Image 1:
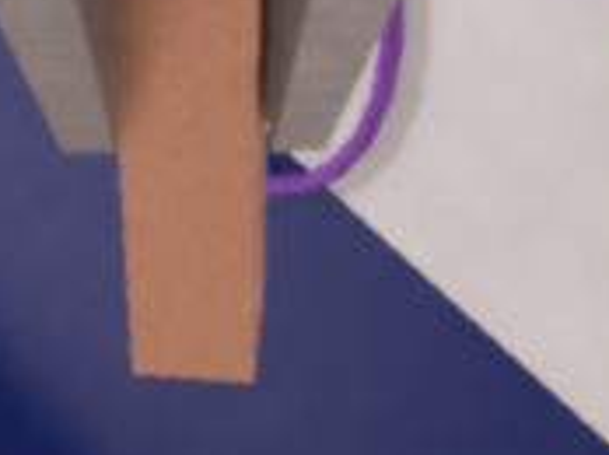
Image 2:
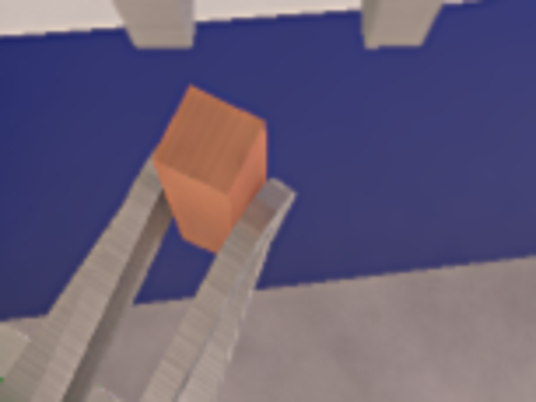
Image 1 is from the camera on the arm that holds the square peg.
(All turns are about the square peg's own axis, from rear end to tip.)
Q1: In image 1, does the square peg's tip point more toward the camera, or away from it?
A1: Away

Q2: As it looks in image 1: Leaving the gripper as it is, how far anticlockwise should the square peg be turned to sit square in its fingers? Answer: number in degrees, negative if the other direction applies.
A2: +7
